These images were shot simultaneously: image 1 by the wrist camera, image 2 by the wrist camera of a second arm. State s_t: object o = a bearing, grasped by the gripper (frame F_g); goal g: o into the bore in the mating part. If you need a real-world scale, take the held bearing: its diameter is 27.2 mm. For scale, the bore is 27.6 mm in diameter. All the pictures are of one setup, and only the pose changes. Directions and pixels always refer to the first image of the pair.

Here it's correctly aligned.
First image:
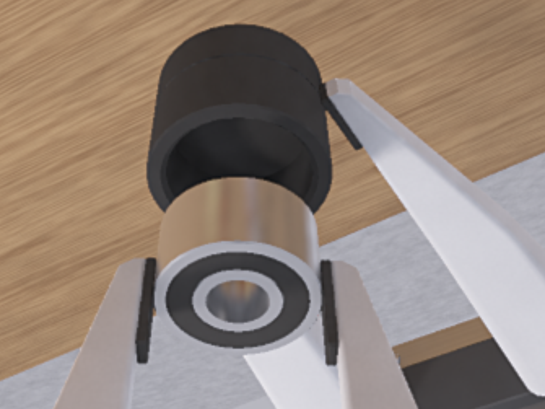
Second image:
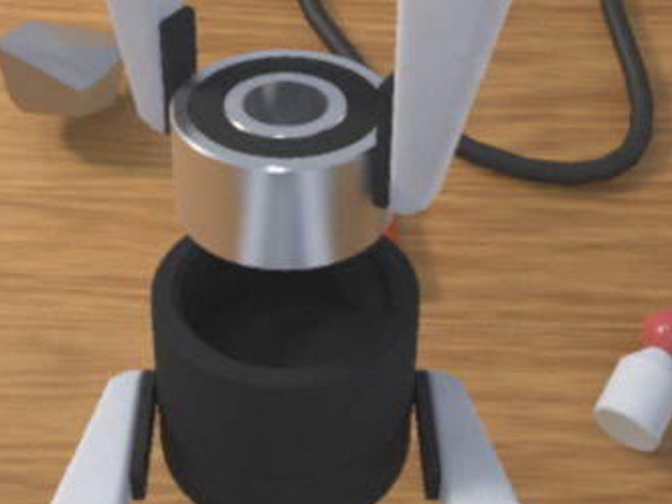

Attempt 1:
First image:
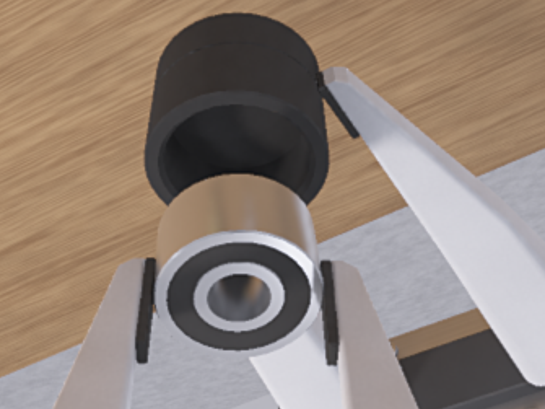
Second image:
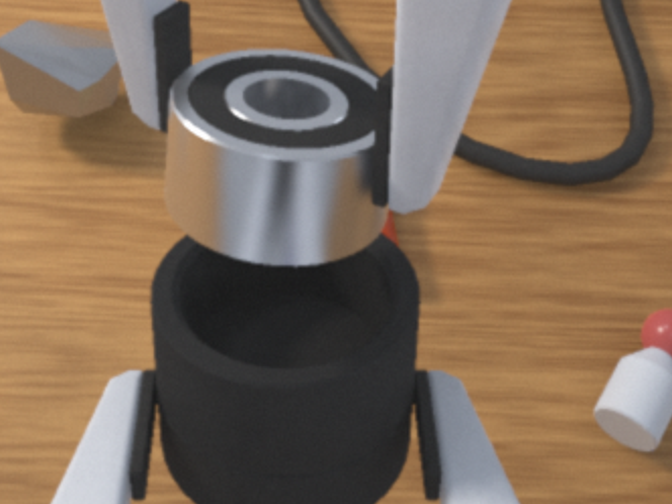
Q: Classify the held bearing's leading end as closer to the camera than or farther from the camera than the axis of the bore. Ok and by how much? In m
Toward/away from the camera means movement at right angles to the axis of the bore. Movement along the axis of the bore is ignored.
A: Farther, 0.0023 m
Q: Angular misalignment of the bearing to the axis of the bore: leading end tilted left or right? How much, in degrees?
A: Left, 3°

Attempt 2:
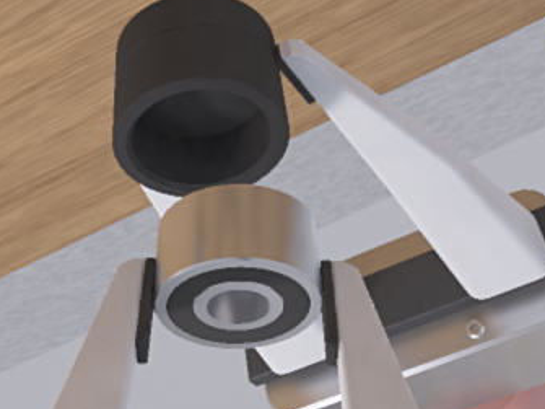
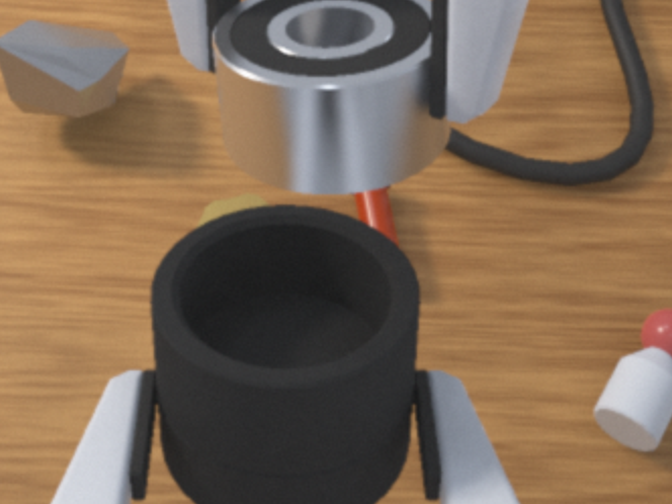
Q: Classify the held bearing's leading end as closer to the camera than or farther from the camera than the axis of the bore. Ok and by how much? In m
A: Closer, 0.0033 m
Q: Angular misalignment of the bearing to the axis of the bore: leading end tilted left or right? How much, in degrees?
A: Right, 4°
